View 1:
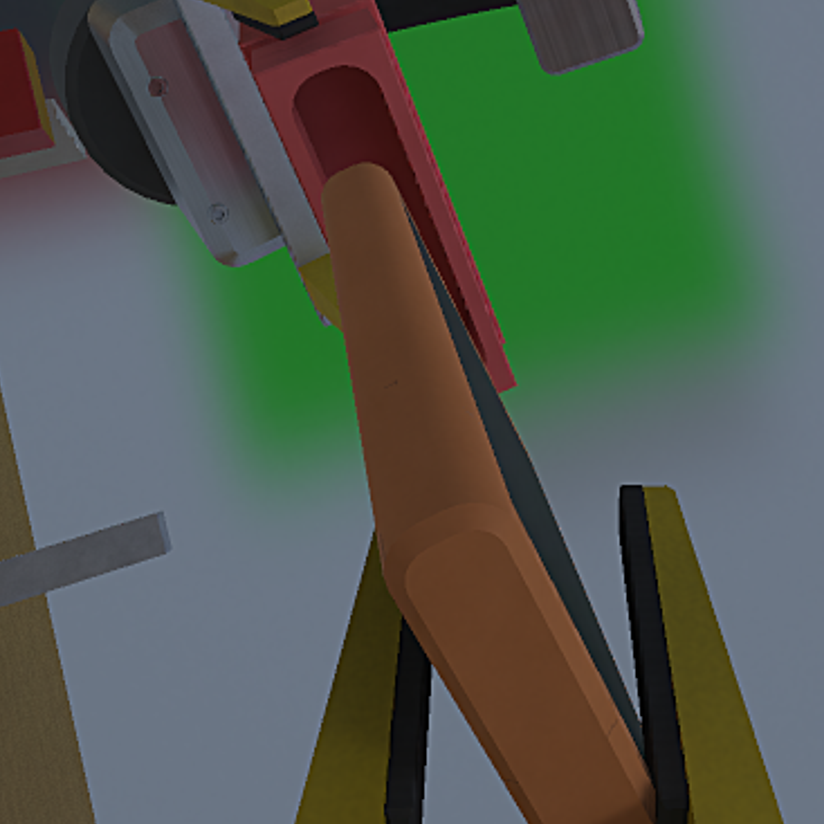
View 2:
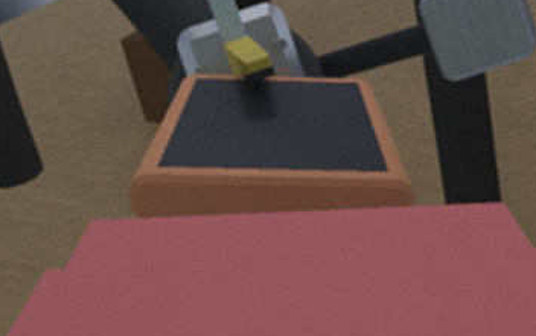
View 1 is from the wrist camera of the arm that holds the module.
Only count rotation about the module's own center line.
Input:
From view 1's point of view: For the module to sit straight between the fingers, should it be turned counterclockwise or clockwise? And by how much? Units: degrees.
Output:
Clockwise, 21°
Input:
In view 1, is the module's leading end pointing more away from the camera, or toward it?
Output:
Away
